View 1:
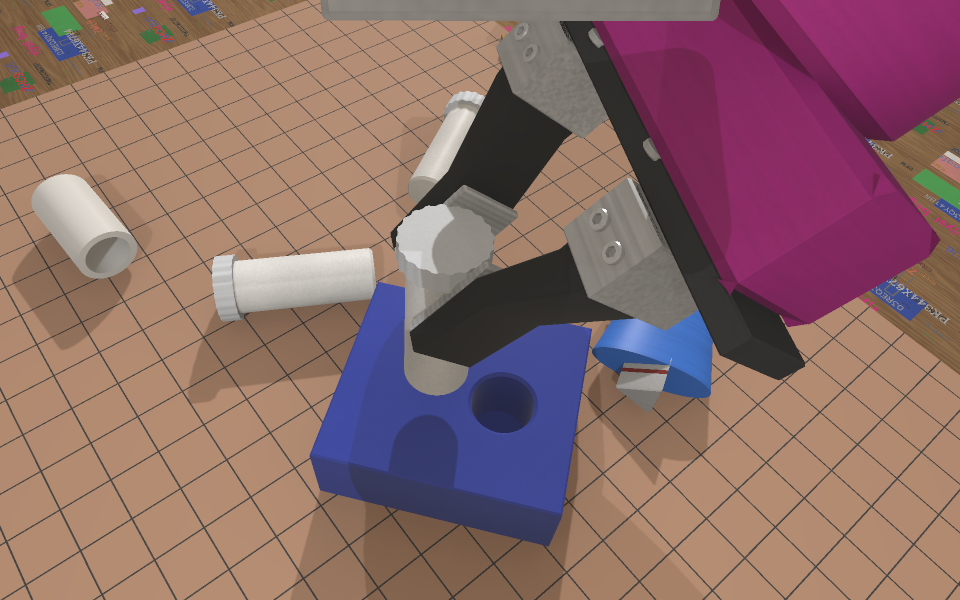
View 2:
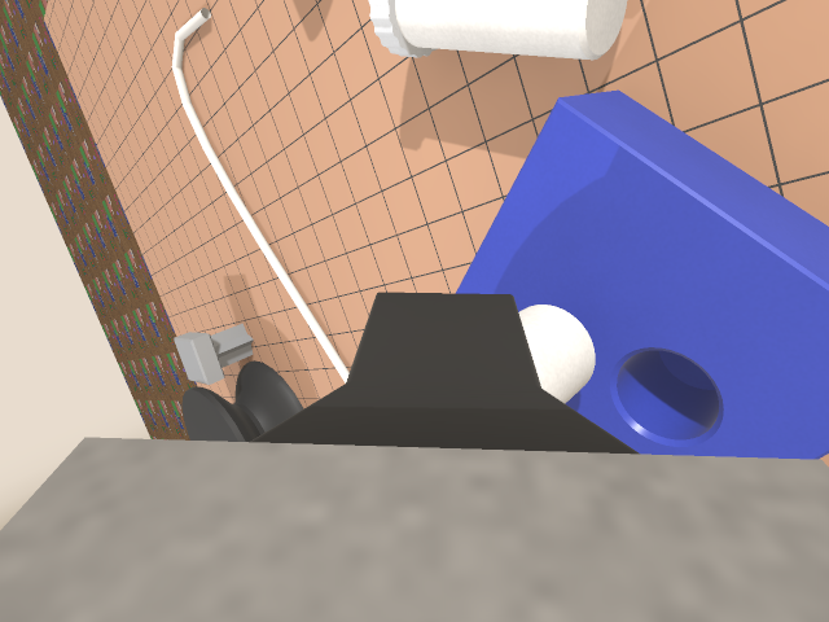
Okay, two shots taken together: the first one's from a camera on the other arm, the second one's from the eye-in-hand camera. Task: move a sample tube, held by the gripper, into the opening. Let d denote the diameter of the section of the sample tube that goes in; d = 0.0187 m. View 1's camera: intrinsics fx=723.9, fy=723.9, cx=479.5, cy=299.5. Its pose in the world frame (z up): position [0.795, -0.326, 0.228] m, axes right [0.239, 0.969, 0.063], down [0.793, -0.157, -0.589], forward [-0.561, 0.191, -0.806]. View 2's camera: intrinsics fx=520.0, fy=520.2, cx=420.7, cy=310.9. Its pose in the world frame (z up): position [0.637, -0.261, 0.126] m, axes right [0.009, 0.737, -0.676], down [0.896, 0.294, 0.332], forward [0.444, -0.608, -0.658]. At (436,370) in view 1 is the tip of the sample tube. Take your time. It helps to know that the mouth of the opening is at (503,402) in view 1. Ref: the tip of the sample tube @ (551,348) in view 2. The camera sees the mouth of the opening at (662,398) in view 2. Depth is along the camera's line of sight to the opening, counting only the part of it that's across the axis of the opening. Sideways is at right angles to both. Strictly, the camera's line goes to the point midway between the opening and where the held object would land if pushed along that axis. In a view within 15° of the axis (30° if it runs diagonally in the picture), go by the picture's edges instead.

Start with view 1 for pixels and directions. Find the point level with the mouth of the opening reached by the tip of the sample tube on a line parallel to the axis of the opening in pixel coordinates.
(435,389)

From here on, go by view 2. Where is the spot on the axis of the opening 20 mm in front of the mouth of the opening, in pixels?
(619,449)

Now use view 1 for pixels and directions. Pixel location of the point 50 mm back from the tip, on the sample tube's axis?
(444,251)

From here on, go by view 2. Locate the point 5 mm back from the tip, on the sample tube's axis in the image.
(538,357)

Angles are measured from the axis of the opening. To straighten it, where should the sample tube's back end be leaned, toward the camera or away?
It should be leaned away from the camera.

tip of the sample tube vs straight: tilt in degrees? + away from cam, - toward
+4.3°

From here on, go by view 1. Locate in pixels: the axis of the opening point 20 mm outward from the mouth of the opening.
(509,368)

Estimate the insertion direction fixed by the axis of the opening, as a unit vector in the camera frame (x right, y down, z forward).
[-0.06, 0.59, 0.81]

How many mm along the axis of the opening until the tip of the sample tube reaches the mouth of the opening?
11.3 mm

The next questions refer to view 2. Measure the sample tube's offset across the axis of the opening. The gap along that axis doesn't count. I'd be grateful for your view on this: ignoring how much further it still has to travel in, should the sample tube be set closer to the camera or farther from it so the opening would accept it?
closer

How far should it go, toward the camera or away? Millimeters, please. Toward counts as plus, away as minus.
+1.7 mm

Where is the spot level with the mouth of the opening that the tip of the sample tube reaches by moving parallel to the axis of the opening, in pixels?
(578,328)

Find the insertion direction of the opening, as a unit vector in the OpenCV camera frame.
[0.68, -0.33, 0.66]

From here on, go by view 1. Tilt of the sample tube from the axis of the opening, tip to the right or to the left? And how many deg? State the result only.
left, 1.1°
